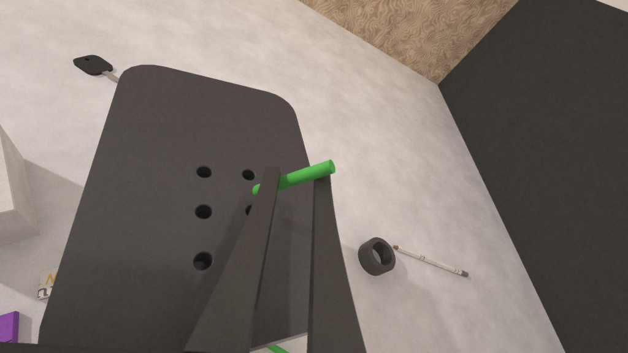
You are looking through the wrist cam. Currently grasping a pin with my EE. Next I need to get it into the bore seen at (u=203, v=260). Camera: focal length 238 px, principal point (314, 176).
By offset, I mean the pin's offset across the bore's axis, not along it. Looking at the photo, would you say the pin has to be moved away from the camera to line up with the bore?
No
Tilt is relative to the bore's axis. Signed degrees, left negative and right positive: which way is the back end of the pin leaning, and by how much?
+33°
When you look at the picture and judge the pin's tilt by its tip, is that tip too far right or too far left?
The tip is too far left.
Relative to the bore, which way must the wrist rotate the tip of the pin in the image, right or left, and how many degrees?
Right, 33 degrees
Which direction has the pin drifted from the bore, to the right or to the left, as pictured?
It has drifted to the right.
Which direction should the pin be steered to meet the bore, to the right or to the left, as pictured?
It should be steered to the left.
